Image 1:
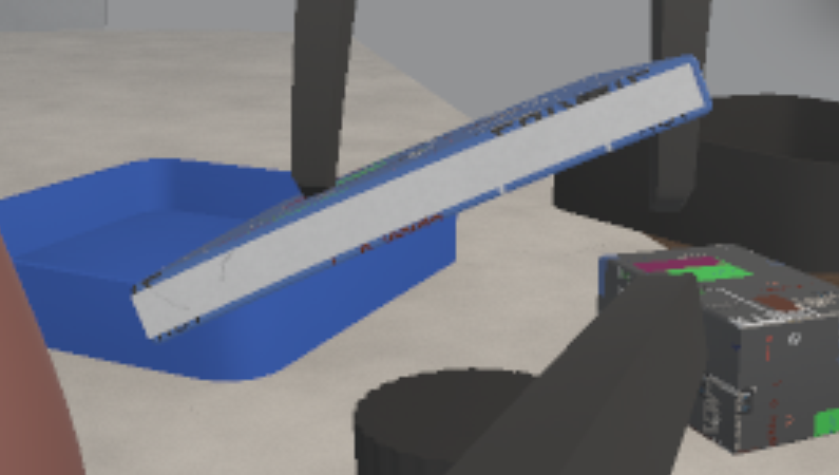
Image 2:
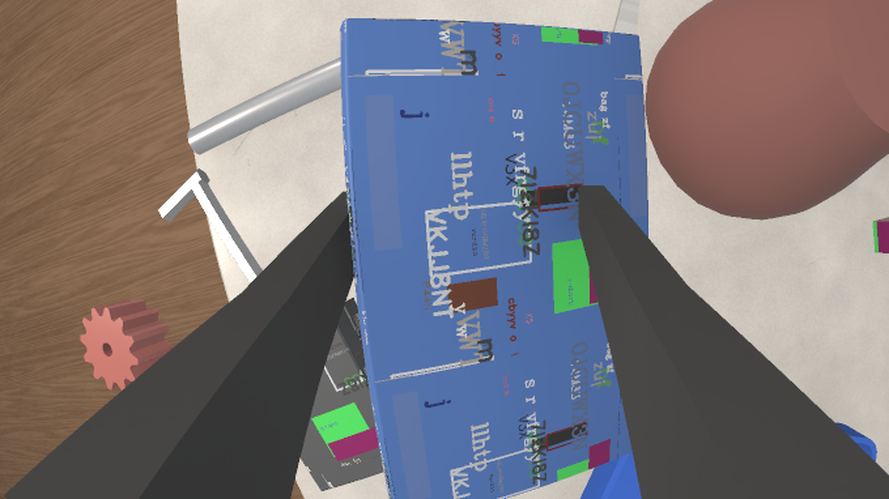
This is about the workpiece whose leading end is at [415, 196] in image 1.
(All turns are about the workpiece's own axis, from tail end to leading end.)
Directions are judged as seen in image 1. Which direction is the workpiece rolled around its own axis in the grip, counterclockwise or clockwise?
counterclockwise
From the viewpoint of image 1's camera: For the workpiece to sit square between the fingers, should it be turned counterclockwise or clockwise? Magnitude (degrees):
clockwise, 24°
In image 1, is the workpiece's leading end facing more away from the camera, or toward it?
toward
